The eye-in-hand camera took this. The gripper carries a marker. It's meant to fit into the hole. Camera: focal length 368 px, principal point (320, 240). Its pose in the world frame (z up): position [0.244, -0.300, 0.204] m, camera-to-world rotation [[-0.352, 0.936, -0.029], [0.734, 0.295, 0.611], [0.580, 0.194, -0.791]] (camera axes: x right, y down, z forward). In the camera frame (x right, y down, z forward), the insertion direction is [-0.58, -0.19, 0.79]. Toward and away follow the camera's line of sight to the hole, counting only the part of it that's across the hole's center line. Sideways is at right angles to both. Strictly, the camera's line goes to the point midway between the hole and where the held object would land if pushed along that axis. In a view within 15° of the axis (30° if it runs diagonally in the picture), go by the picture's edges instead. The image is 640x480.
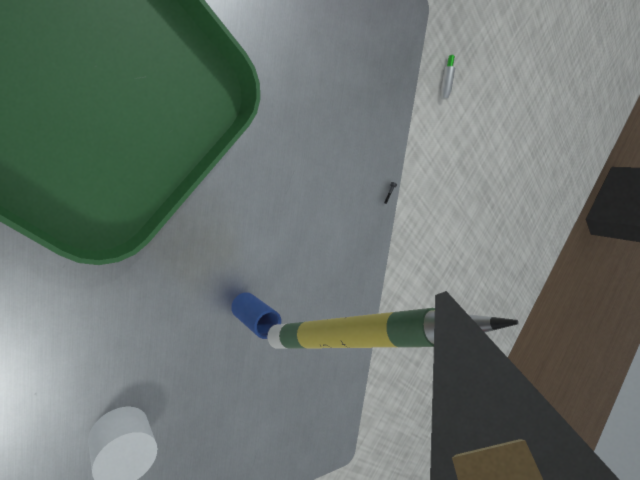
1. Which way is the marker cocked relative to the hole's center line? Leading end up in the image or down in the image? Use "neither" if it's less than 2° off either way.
down
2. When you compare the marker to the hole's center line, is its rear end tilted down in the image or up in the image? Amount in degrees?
up, 19°
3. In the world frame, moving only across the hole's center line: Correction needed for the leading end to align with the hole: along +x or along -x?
-x
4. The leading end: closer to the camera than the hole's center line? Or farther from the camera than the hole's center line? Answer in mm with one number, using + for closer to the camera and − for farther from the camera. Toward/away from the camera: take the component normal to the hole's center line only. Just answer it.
-2.5
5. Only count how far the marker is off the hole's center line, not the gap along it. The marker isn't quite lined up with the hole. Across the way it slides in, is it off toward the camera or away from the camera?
away
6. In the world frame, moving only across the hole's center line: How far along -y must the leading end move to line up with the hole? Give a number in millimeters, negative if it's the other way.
1.4
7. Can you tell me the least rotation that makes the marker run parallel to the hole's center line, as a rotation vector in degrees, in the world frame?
[-6, 24, 0]
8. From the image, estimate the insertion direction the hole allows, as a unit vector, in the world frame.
[0.00, 0.00, -1.00]
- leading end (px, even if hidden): (277, 336)
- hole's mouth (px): (268, 324)
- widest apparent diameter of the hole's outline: 24 px
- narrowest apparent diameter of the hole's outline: 19 px
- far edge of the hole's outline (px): (275, 330)
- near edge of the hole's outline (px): (260, 318)
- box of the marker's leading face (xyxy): [268, 326, 285, 346]
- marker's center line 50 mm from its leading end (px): (327, 333)
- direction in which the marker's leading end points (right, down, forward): [-0.59, 0.23, 0.77]
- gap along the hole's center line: 11.3 mm
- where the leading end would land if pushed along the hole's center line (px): (268, 329)
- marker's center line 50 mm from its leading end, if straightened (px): (326, 376)
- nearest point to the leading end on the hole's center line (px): (276, 331)
